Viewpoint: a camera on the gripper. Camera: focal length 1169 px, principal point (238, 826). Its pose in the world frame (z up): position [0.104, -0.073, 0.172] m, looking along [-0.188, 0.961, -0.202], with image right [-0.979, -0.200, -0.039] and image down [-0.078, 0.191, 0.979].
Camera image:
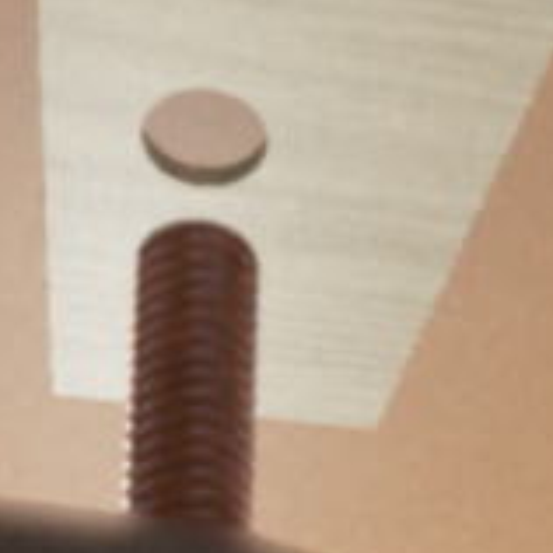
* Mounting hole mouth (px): (204, 140)
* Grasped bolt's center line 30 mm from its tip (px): (188, 479)
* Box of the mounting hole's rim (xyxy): [140, 88, 268, 187]
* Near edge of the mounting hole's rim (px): (207, 88)
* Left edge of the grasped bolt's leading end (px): (139, 256)
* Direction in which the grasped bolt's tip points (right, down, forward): [0.03, -0.98, 0.22]
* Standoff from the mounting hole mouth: 19.5 mm
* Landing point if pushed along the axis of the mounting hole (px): (204, 126)
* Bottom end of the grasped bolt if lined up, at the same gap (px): (197, 272)

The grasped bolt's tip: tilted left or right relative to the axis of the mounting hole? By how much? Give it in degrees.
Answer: Left, 1°

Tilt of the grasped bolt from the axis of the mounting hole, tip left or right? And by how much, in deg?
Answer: Left, 1°

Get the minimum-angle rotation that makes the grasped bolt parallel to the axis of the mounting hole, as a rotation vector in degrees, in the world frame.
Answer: [-1, 1, 0]

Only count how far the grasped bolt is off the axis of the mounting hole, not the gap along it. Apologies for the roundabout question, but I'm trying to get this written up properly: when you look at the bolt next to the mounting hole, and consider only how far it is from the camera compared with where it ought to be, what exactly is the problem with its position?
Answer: It's too close to the camera

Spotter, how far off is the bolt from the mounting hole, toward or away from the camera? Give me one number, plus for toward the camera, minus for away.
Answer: +2.3 mm

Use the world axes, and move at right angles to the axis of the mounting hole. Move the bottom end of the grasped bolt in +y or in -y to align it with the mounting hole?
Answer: +y

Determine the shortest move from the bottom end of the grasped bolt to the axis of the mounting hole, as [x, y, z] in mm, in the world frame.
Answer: [-0.4, 2.3, 0.0]

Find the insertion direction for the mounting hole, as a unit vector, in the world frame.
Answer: [0.00, 0.00, -1.00]

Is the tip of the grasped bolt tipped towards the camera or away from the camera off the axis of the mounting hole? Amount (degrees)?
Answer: Away, 1°
